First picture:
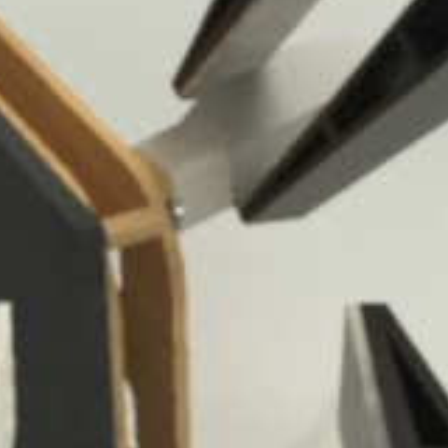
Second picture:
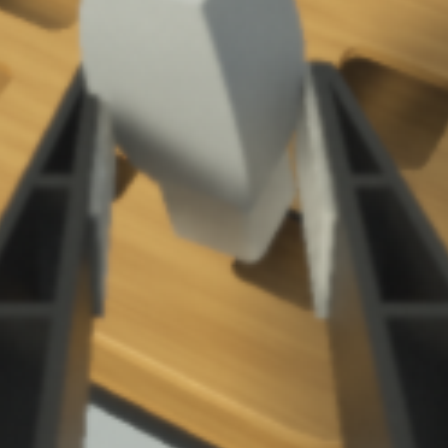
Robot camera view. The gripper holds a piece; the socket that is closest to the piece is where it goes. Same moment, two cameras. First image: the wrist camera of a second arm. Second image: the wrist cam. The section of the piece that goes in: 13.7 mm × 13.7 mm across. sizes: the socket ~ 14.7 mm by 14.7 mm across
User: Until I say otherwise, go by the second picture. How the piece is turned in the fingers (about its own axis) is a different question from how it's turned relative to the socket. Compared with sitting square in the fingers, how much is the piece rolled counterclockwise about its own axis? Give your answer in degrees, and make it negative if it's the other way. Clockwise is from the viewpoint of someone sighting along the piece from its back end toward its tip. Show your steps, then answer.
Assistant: Across its tip, its midline runs from [193, 197] to [277, 226]
Square in the fingers, that would run from [187, 216] to [282, 207]
So it's rolled about 28° clockwise
Answer: -28

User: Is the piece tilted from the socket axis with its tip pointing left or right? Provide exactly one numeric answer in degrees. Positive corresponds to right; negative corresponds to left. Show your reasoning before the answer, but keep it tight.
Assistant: Tip at [234, 212]
30 mm back along its center line: [199, 73]
If it were straight, that would be at [242, 68]
The difference has a component of 42.4 px left
At about 8.31 px/mm, that's 42.4 / 8.31 = 5.1 mm
Its back end leans asin(5.1 / 30) = 10° that way, so its tip points right
Answer: 10

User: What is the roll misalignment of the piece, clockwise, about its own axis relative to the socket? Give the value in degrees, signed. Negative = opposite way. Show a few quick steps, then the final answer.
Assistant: Across its tip, its midline runs from [193, 197] to [277, 226]
Matched to the socket, that would run from [193, 197] to [277, 227]
So it's rolled about 1° counterclockwise
Answer: -1

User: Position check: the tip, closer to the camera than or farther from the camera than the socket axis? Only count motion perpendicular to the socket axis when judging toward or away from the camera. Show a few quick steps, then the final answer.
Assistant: The second picture: tip at [234, 212], socket at [294, 256]
The first picture: tip at [153, 190], socket at [115, 251]
Let g be the gap along the axis, d the offset away from the second picture's camera, and s the offset to the right in the second picture
s ≈ -8.9 mm
In the second picture it looks 4.8 mm out along the axis: 0.55 g + 0.83 d + 0.03 s = 4.8
In the first picture it looks 9.6 mm out along the axis: 0.94 g - 0.29 d + 0.17 s = 9.6
Solving: g = 11.4 mm, d = -1.4 mm
Answer: Closer

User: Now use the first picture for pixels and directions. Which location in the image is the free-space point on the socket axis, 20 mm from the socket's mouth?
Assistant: [218, 220]

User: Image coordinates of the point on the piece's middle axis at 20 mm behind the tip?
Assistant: [243, 145]

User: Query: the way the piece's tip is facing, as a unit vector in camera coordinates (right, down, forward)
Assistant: [-0.81, 0.43, -0.39]

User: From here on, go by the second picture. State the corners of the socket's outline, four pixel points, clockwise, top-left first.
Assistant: [272, 199], [362, 239], [319, 317], [225, 272]

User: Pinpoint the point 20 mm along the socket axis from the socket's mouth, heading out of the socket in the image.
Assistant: [304, 172]

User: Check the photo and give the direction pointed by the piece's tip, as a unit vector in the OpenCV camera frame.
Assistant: [0.17, 0.64, 0.75]

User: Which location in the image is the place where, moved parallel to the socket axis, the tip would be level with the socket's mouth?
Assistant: [232, 258]

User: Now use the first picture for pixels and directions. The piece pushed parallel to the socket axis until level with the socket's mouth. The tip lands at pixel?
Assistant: [94, 207]
